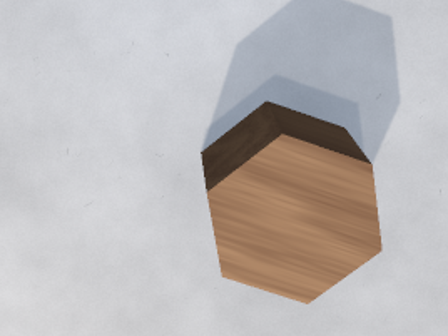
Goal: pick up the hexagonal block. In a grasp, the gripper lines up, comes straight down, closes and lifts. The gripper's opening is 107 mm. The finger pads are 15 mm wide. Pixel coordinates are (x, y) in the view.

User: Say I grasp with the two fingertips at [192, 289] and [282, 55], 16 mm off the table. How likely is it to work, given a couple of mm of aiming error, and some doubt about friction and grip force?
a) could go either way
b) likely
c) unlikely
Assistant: b
